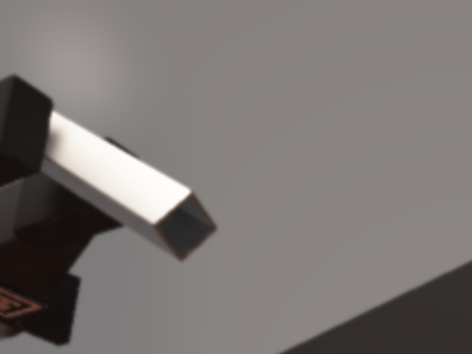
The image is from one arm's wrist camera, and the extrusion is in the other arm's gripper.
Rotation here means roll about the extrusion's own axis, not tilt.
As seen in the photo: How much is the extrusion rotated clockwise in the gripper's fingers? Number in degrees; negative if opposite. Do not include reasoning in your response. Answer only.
19

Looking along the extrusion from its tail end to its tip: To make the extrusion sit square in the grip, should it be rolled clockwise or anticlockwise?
clockwise
